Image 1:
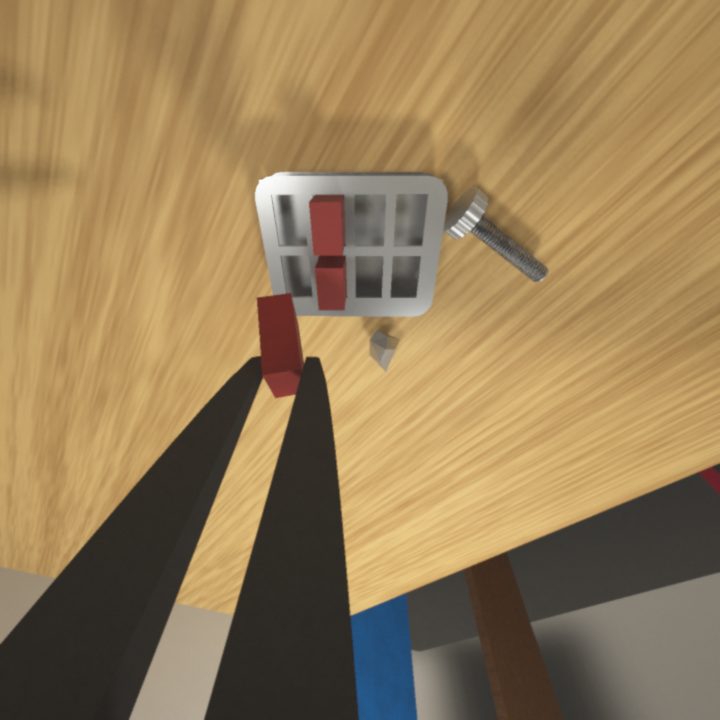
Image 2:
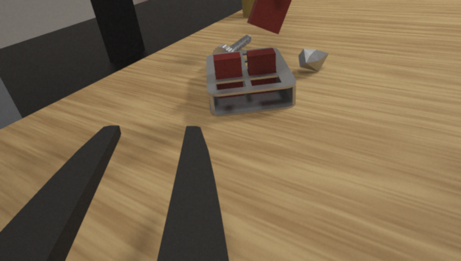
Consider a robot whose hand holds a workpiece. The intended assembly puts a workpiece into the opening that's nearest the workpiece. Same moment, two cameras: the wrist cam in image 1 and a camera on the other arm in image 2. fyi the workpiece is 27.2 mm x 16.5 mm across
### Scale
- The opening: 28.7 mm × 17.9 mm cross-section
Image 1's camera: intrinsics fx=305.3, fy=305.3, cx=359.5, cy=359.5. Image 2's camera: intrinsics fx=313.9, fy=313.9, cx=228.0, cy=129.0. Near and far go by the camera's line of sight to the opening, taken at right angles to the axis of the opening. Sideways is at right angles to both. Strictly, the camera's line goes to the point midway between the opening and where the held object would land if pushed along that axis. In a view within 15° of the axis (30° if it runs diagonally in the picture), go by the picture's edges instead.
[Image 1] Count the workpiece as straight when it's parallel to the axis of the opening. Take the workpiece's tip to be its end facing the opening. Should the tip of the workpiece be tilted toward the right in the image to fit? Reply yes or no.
yes
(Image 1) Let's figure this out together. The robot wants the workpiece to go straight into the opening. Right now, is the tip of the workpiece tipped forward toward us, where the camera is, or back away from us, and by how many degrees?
Forward toward us, 17.0 degrees.
